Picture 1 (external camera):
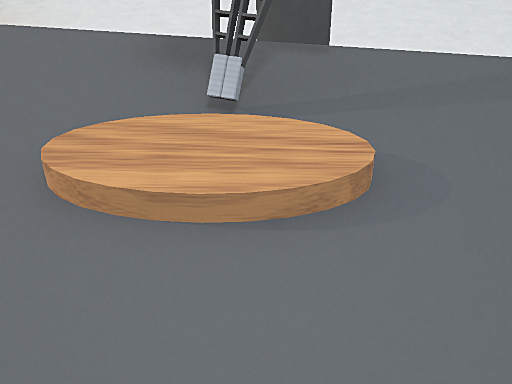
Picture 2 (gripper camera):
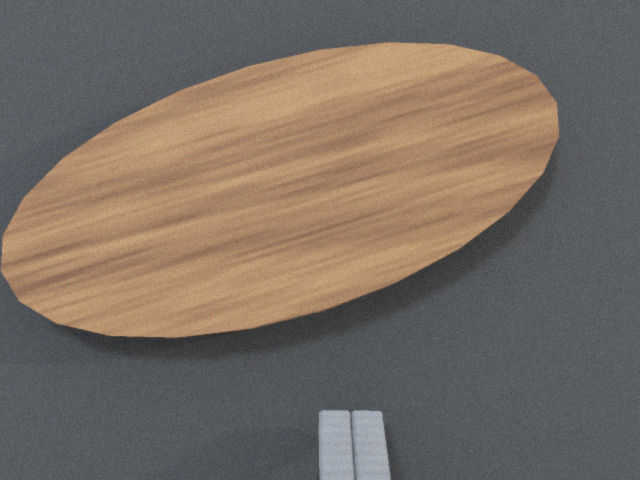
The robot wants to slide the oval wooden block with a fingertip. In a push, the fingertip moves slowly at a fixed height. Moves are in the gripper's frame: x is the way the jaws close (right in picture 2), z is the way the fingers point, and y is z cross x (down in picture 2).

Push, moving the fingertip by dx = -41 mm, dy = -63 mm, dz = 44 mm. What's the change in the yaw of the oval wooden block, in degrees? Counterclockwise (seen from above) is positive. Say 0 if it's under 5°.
-43
